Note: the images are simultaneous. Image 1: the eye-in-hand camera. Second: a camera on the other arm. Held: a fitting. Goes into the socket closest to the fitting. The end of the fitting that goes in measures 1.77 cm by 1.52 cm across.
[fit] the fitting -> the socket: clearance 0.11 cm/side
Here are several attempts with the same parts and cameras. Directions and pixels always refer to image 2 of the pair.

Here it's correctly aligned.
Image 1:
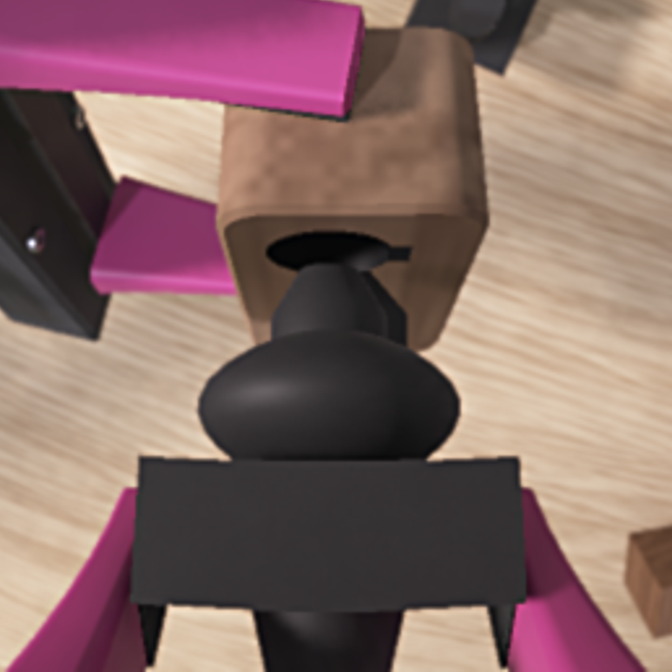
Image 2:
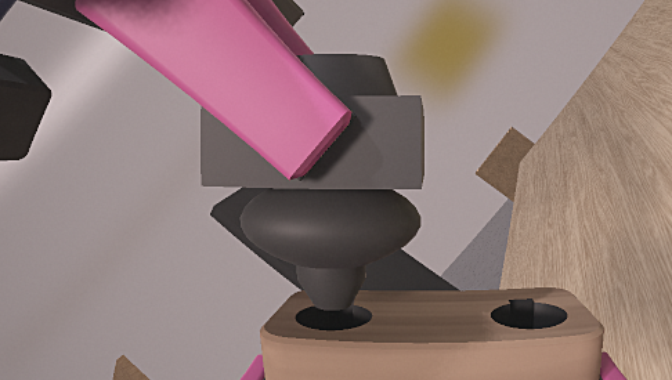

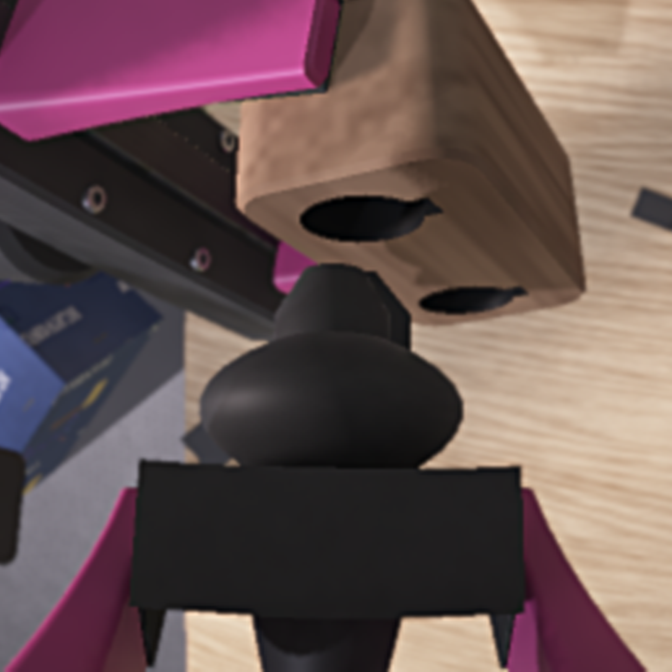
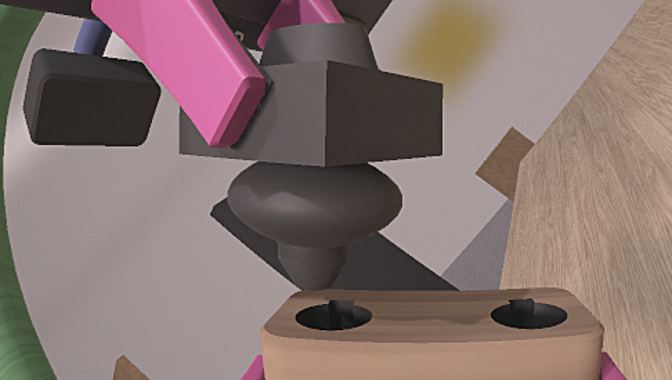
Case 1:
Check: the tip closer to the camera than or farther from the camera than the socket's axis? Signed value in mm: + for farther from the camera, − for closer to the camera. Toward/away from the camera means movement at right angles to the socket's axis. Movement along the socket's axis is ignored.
-1.9
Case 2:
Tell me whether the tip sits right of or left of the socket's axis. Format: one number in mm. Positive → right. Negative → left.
-3.8
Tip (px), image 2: (314, 284)

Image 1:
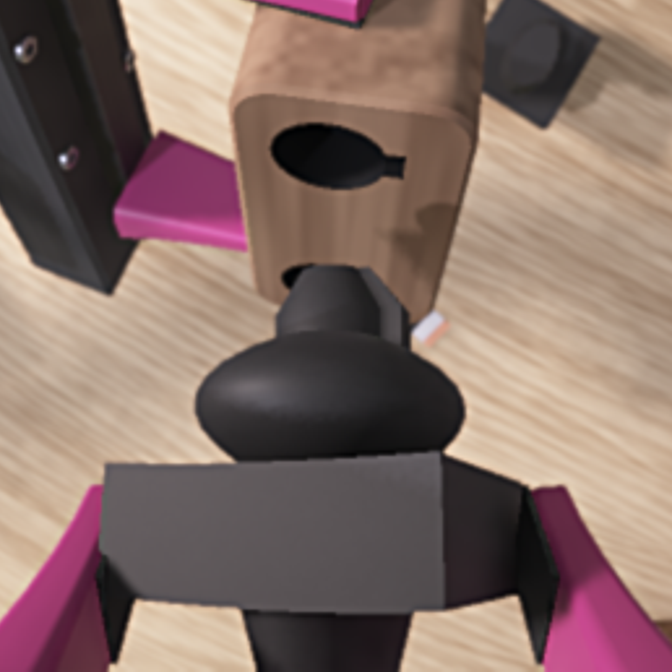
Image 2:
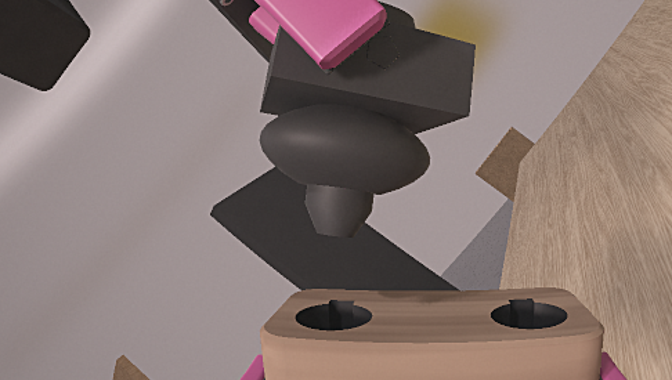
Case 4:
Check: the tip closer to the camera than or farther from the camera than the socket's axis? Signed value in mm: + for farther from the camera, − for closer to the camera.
3.3
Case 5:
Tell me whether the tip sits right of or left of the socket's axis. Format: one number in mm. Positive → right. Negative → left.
1.2
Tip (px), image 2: (335, 235)

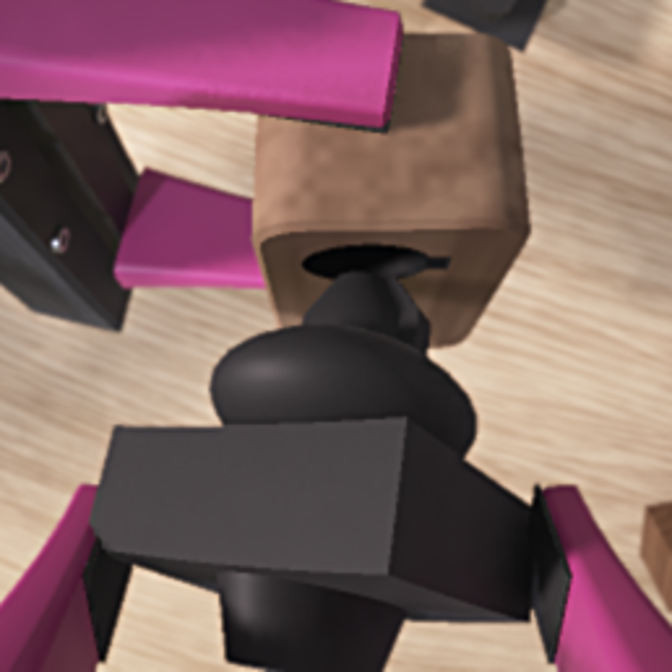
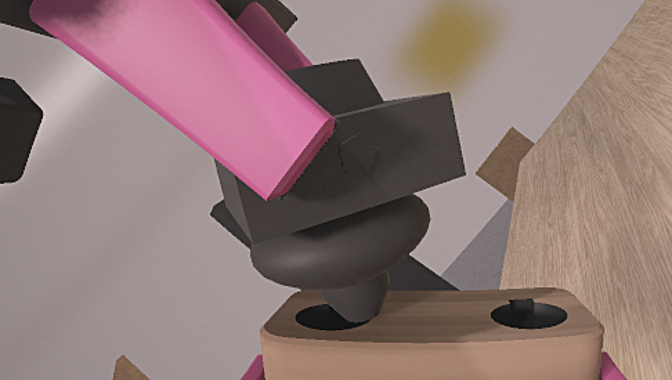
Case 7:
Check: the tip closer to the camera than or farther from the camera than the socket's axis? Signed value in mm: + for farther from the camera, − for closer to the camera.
-1.5
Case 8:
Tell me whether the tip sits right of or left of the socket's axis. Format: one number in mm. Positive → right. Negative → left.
6.5
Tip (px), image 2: (362, 313)
